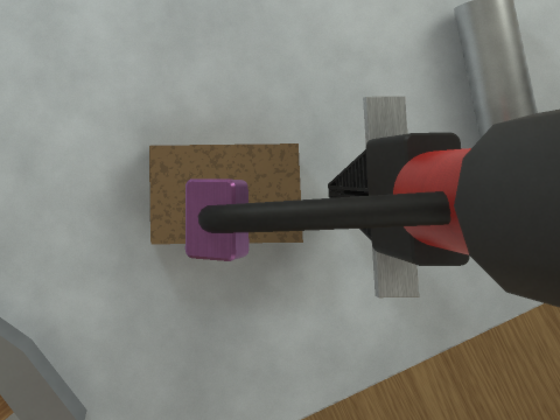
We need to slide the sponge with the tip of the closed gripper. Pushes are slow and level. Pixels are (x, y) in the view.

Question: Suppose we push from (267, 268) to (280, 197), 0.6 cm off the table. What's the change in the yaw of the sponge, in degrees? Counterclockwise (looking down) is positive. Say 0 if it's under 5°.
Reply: 31
